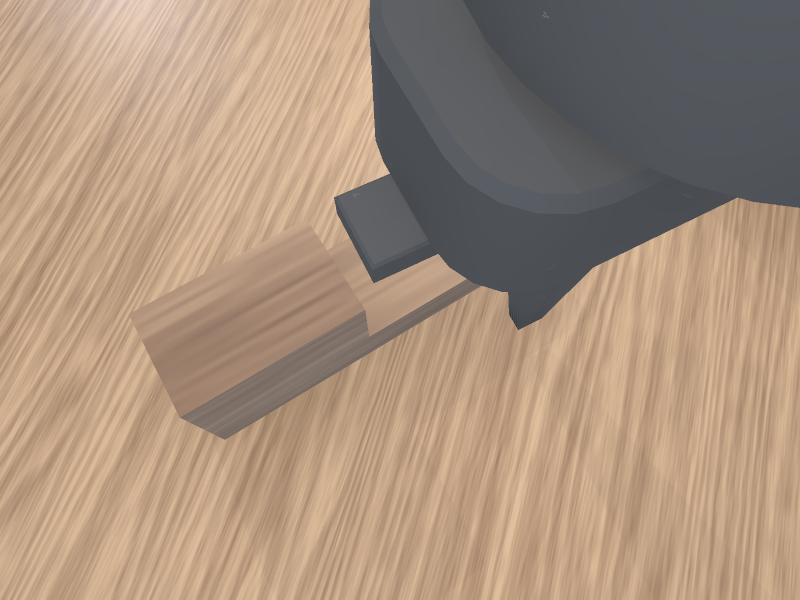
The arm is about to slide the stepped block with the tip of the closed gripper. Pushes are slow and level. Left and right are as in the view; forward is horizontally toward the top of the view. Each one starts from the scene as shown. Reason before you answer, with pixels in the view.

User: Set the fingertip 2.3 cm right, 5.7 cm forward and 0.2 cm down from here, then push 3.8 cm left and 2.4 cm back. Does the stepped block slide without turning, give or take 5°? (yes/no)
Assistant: Center of mass: (327, 304)
Path: (574, 174) to (475, 232)
The line of the push goes through the center of mass.
That leaves almost no lever to turn it.
Answer: yes

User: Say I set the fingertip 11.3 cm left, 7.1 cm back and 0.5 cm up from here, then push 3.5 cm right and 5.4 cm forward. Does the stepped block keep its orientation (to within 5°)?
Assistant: Center of mass: (327, 304)
Path: (147, 548) to (284, 361)
Looking along the push, its line passes 0.1 cm left of the center of mass.
The fingertip meets that side 65° from head-on, so it slides along it, and the force ends up left of the center of mass.
That turns it clockwise.
Answer: No

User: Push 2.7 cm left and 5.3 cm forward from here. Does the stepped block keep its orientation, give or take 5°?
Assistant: Center of mass: (327, 304)
Path: (524, 318) to (440, 181)
Looking along the push, its line passes 5.7 cm right of the center of mass.
Pushing on the right turns it counterclockwise.
Answer: No

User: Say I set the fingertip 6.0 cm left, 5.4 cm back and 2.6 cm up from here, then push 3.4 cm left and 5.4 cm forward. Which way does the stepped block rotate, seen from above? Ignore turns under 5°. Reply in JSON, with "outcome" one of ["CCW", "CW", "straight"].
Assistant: Center of mass: (327, 304)
Path: (329, 481) to (222, 290)
Looking along the push, its line passes 2.6 cm left of the center of mass.
Pushing on the left turns it clockwise.
Answer: {"outcome": "CW"}

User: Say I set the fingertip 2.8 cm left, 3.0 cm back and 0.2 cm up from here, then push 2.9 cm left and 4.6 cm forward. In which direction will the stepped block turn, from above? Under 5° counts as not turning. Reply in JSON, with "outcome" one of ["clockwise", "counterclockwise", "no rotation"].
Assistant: Center of mass: (327, 304)
Path: (443, 407) to (353, 273)
Looking along the push, its line passes 1.4 cm right of the center of mass.
Pushing on the right turns it counterclockwise.
Answer: {"outcome": "counterclockwise"}

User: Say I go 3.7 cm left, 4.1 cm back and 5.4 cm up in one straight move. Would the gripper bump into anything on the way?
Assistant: Path of the gripper's tip: (524, 318) to (422, 410)
Height above the table: 0.8 cm to 6.2 cm
Nothing is in the way.
Answer: No.

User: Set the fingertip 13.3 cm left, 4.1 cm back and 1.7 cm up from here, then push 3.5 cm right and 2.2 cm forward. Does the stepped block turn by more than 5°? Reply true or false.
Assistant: Center of mass: (327, 304)
Path: (75, 437) to (210, 360)
The line of the push goes through the center of mass.
That leaves almost no lever to turn it.
Answer: false

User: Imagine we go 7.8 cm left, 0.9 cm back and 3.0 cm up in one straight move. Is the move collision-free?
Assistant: Path of the gripper's tip: (524, 318) to (268, 312)
Height above the table: 0.8 cm to 3.8 cm
After 4.9 cm, a finger hits the stepped block at (364, 310).
Answer: No.
